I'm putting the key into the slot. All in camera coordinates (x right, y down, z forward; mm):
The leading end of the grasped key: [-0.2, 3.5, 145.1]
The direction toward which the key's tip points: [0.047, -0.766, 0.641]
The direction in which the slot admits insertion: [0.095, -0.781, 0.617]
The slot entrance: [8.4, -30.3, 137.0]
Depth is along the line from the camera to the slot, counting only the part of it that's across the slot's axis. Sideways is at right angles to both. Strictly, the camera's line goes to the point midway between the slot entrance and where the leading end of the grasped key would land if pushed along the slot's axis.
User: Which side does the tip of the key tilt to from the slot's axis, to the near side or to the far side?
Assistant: Far side
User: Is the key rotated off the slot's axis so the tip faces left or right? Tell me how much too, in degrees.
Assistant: 2.7° left
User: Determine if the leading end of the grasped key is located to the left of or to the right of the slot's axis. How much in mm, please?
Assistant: 5.1 mm left
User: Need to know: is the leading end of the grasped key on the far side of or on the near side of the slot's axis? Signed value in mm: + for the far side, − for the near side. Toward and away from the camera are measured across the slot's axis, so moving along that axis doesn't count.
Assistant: 27.6
